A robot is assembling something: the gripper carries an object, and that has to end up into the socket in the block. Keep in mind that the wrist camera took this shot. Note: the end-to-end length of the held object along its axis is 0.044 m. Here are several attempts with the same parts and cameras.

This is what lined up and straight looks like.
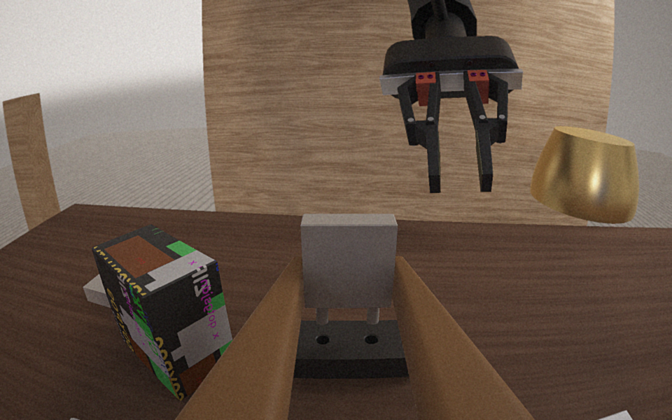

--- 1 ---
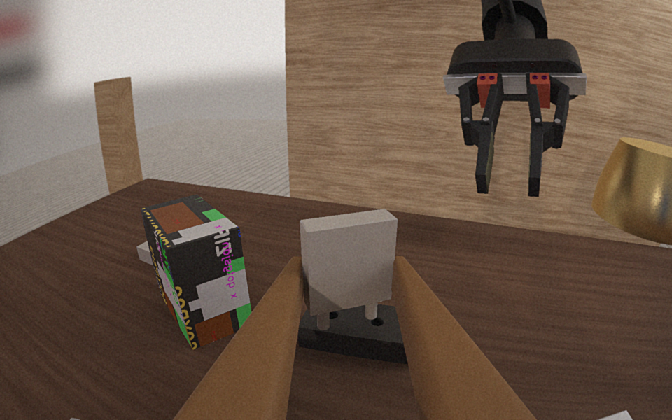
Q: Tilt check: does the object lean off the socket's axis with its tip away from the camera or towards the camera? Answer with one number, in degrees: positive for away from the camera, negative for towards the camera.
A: 0
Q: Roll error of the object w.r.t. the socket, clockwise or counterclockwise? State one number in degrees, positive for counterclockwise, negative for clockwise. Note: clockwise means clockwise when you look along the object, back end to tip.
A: +33
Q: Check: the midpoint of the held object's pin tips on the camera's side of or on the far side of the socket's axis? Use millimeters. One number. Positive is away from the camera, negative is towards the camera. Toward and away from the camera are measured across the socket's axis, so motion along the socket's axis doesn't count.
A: -10.0
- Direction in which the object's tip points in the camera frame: [0.00, 0.93, 0.37]
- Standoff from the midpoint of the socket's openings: 5.9 mm
